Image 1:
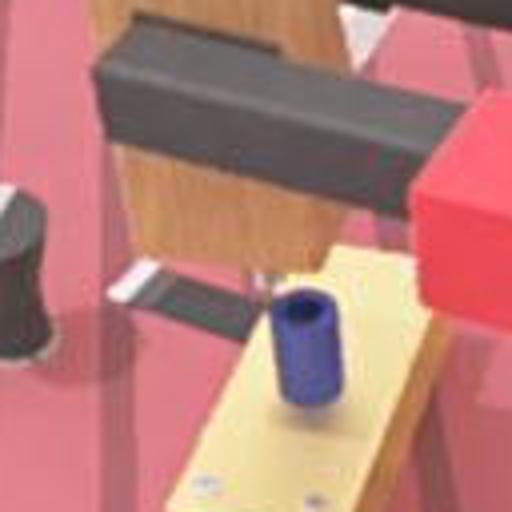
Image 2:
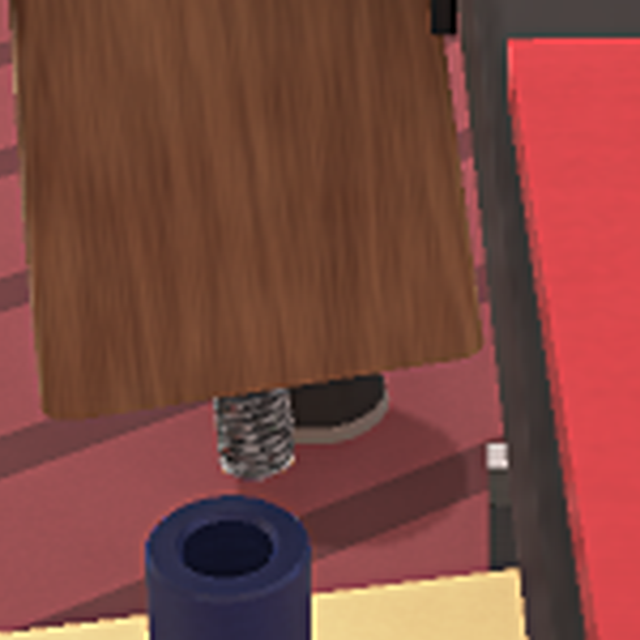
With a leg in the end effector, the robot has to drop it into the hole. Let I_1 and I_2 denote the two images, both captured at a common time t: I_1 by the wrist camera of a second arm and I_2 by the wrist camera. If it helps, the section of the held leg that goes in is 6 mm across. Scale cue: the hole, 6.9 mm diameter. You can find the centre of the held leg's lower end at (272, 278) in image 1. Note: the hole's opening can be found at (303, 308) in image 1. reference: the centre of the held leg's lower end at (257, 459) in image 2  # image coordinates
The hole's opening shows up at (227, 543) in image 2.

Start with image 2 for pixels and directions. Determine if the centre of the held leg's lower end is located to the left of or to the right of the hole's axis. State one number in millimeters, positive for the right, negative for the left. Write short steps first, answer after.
Tip at (257, 459), hole at (227, 543)
Gap along the axis ≈ 2.6 mm
Pushed straight in, it lands at (258, 487)
Its miss has a component of 32.7 px to the right
Scale that way ≈ 13.09 px/mm
Offset = 32.7 / 13.09 = 2.5 mm
Final answer: +2.5

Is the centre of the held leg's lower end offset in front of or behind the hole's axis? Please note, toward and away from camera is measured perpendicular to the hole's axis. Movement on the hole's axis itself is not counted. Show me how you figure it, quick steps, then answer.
Image 2: tip at (257, 459), hole at (227, 543)
Image 1: tip at (272, 278), hole at (303, 308)
Let g be the gap along the axis, d the offset away from image 2's camera, and s the offset to the right in image 2
s ≈ 2.5 mm
In image 2 it looks 6.1 mm out along the axis: 0.79 g + 0.61 d - 0.01 s = 6.1
In image 1 it looks -4.6 mm across the axis (right is positive): -0.88 d + 0.48 s = -4.6
Solving: g = 2.7 mm, d = 6.6 mm
Final answer: Behind

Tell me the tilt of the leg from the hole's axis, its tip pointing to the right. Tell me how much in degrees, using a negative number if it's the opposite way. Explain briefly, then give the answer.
Tip at (257, 459)
30 mm back along its center line: (223, 108)
If it were straight, that would be at (247, 113)
The difference has a component of 23.6 px to the left
At about 13.64 px/mm, that's 23.6 / 13.64 = 1.7 mm
Its rear end leans asin(1.7 / 30) = 3° that way, so its tip points to the right
Final answer: +3
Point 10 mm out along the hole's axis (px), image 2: (223, 431)
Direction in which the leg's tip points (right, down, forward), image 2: [0.07, 0.95, 0.31]
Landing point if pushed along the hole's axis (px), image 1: (273, 290)
